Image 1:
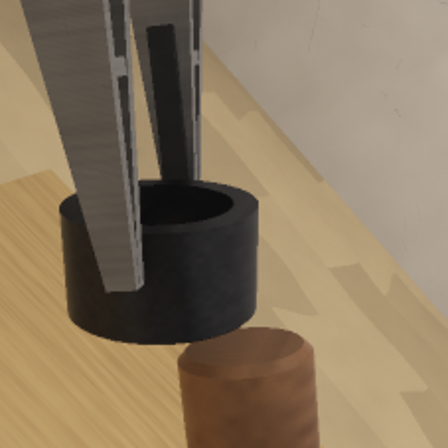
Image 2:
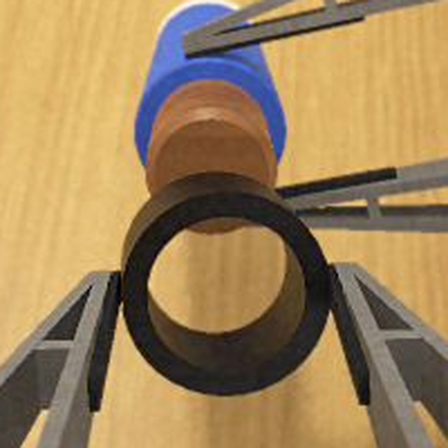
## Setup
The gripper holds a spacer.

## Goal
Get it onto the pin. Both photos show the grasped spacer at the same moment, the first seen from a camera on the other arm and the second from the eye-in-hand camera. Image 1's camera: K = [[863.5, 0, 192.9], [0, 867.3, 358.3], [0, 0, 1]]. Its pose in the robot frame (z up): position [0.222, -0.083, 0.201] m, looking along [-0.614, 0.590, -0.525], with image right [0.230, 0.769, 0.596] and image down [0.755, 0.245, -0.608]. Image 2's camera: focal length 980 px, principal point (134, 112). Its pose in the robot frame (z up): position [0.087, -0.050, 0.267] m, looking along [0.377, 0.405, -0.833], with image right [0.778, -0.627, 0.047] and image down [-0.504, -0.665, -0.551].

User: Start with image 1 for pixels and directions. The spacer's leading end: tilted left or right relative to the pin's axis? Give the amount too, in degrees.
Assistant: Left, 5°
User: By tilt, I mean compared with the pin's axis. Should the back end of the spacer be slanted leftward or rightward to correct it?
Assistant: It should be slanted leftward.
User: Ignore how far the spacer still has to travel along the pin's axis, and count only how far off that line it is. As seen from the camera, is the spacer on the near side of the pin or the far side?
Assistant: far
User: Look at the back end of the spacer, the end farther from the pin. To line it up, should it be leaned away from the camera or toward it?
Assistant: Away
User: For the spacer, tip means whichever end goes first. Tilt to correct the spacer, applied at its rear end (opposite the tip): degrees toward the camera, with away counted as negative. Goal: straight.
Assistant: -7°
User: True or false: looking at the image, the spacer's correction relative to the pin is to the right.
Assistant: True
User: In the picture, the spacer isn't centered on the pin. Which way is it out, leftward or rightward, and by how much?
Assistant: Leftward, 11.2 mm
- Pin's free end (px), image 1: (244, 345)
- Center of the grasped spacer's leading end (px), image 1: (162, 306)
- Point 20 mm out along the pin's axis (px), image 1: (231, 207)
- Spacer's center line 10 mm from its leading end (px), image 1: (160, 240)
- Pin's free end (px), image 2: (211, 174)
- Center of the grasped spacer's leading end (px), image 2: (215, 263)
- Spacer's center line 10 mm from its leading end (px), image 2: (222, 283)
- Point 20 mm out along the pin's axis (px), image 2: (212, 220)
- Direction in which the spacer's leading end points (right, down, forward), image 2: [-0.01, -0.11, 0.99]
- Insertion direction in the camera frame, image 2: [0.07, -0.23, 0.97]
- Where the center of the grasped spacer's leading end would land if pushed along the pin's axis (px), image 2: (214, 248)
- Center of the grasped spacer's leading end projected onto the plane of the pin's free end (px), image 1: (167, 347)
